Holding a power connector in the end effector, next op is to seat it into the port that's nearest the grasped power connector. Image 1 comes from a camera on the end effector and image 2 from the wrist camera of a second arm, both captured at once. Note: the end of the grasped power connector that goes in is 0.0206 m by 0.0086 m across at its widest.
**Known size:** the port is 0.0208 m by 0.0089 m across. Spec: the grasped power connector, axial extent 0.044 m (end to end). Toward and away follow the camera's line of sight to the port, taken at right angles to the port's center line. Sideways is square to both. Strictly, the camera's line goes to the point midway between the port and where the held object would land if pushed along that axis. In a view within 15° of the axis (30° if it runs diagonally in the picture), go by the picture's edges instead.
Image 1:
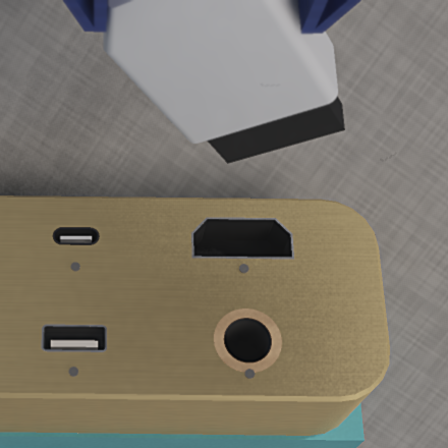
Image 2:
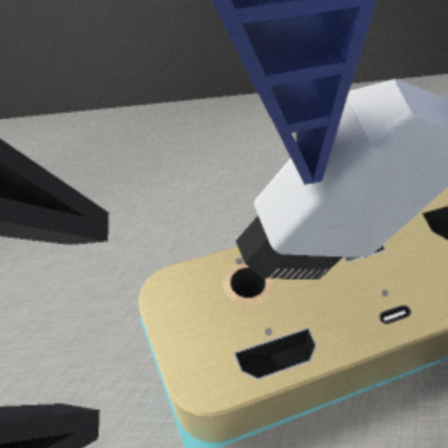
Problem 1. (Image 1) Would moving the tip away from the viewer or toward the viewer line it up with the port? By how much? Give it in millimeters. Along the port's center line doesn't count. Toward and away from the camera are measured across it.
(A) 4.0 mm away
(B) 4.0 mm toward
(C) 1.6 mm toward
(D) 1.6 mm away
D
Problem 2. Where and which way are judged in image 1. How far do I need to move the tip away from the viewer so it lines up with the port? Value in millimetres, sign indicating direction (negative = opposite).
1.6
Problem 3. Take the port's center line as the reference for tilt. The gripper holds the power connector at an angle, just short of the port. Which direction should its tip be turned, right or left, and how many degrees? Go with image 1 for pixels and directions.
Left, 30 degrees
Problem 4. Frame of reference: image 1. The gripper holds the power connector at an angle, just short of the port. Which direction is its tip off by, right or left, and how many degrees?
Right, 30 degrees
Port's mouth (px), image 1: [242, 237]
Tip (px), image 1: [283, 126]
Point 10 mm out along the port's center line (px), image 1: [249, 216]
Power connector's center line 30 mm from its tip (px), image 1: [207, 25]
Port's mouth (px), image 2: [278, 355]
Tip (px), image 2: [284, 261]
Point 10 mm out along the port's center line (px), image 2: [279, 340]
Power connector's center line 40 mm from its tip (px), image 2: [419, 126]
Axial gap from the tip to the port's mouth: 46.8 mm
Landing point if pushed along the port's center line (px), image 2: [276, 349]
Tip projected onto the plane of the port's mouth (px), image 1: [241, 244]
